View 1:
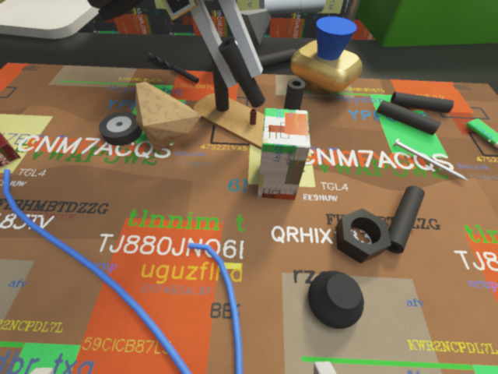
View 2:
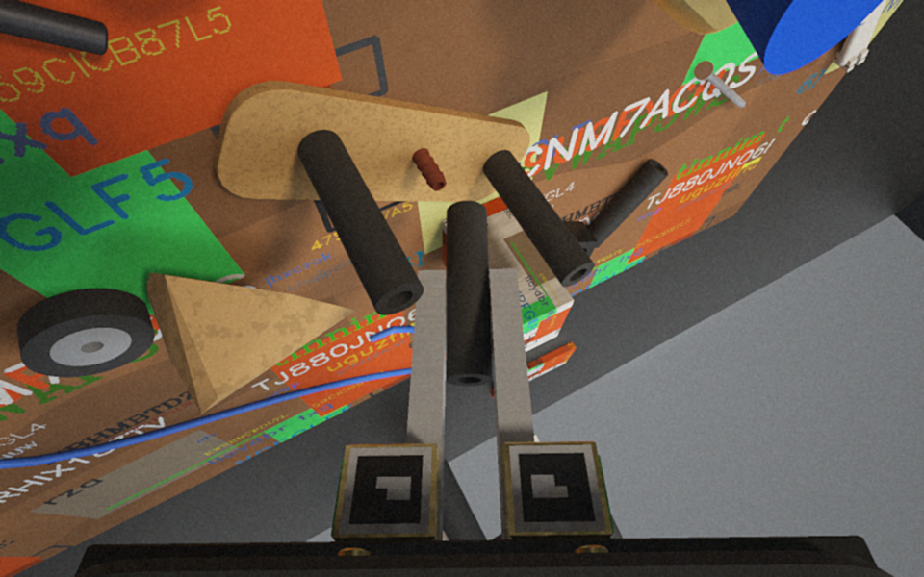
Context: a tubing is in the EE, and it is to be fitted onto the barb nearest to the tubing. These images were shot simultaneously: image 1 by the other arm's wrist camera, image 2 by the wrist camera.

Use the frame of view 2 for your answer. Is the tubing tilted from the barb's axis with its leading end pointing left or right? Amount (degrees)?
right, 27 deg
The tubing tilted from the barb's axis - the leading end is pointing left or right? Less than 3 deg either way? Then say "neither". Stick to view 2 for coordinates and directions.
right
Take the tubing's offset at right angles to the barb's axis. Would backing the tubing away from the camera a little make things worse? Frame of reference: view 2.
Yes
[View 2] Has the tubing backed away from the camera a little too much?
Yes
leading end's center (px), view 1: [258, 102]
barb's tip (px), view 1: [253, 110]
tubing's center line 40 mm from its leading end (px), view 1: [232, 55]
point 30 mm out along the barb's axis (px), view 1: [255, 74]
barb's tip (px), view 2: [439, 185]
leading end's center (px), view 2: [466, 211]
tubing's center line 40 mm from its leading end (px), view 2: [468, 347]
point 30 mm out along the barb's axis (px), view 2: [491, 267]
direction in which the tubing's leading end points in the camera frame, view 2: [-0.01, -0.91, 0.42]
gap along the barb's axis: 10 mm
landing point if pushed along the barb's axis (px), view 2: [450, 187]
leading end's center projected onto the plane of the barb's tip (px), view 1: [257, 112]
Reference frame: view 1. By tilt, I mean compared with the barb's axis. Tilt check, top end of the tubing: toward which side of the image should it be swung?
Right
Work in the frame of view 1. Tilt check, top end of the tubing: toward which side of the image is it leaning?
Left
